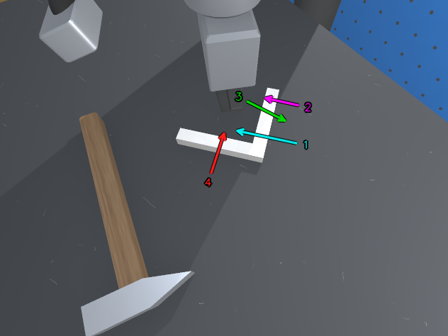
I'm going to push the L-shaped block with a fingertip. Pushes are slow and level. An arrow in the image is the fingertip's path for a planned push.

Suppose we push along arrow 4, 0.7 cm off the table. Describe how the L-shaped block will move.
It slides, and turns clockwise by about 15° (seen from above).
